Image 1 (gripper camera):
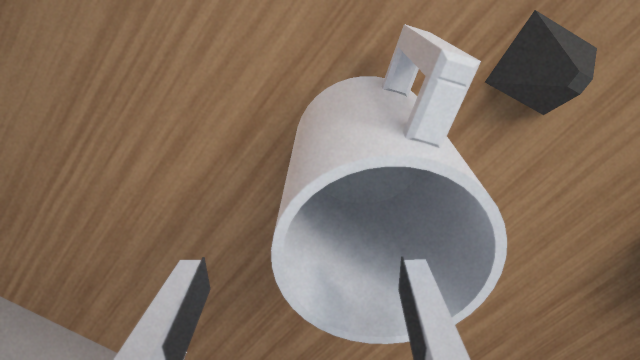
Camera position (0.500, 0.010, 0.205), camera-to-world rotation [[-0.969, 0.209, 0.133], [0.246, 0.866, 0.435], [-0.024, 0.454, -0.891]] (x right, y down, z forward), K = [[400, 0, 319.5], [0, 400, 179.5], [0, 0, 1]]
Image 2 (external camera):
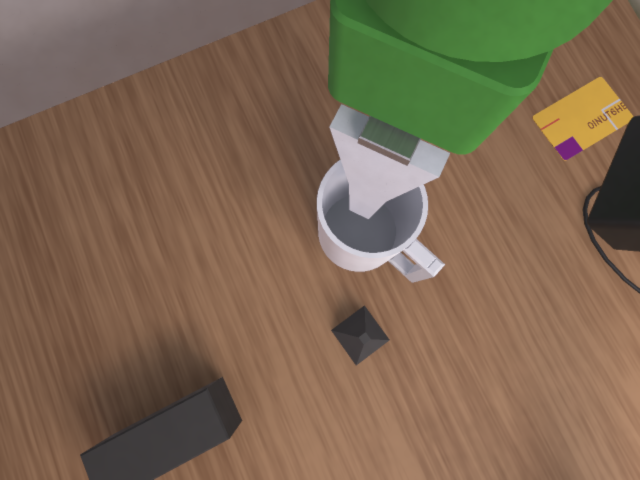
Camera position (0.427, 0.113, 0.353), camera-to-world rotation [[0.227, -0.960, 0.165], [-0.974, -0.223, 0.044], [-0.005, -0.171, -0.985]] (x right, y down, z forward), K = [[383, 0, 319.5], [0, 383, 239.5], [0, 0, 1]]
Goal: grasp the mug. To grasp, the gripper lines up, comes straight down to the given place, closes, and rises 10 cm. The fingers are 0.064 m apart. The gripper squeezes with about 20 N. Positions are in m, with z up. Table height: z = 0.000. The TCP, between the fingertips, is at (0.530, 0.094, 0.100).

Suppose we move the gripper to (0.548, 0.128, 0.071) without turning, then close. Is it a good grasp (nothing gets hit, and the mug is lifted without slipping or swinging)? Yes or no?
No

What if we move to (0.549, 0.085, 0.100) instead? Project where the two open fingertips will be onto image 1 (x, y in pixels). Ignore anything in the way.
(144, 262) and (337, 262)

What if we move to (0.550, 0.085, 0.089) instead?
(154, 243) and (334, 243)
